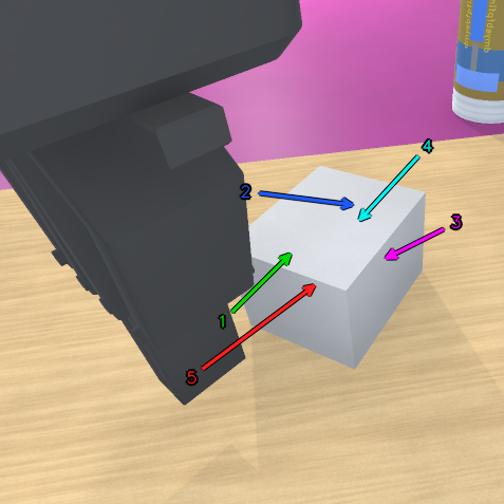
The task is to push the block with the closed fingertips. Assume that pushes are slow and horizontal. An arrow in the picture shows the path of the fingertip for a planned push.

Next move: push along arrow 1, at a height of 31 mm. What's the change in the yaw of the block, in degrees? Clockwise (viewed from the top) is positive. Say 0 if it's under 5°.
16
